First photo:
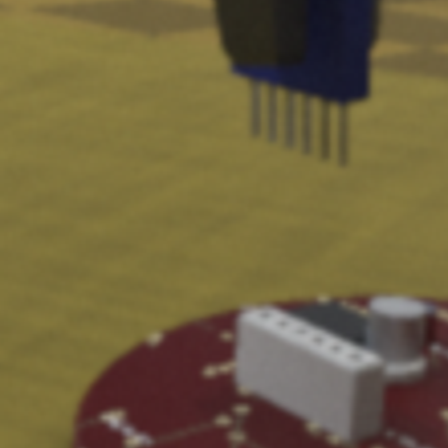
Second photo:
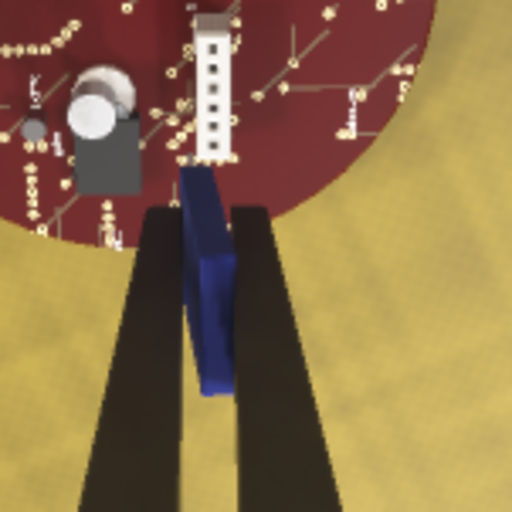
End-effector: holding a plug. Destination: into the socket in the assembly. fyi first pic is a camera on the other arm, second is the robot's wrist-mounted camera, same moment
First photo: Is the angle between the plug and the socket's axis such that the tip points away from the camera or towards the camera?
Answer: away
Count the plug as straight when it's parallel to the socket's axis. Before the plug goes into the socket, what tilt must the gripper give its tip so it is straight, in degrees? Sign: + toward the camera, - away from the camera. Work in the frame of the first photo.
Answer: +4°
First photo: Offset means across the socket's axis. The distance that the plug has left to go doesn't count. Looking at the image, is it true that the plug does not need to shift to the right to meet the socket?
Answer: No
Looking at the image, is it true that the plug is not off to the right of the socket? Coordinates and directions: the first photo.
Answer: Yes
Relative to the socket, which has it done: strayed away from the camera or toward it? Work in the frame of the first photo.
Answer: away
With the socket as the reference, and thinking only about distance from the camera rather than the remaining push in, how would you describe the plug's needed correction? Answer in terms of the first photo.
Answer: Closer to the camera
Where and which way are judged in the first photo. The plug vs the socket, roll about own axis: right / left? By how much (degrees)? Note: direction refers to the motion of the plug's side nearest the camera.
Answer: 0 degrees
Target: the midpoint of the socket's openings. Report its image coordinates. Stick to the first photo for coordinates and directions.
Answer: (310, 335)
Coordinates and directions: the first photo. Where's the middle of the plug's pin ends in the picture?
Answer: (297, 150)
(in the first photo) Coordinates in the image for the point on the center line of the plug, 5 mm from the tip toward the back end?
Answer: (297, 101)
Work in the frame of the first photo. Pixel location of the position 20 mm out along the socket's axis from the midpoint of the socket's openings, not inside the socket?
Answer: (326, 135)
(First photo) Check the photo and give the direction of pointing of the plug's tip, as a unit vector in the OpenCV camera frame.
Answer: [0.02, 0.93, 0.36]
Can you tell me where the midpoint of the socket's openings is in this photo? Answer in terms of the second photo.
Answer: (213, 98)
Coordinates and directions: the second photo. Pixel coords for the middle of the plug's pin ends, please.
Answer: (190, 205)
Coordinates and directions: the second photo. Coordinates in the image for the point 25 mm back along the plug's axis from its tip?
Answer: (214, 309)
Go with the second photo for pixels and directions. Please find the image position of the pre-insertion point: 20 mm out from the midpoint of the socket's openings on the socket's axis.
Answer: (214, 164)
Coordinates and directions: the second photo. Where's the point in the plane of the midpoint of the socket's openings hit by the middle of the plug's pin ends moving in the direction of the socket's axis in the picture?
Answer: (191, 148)
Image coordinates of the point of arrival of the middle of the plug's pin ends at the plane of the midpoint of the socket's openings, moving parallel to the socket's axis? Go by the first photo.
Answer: (285, 309)
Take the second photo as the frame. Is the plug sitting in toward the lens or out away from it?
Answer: out
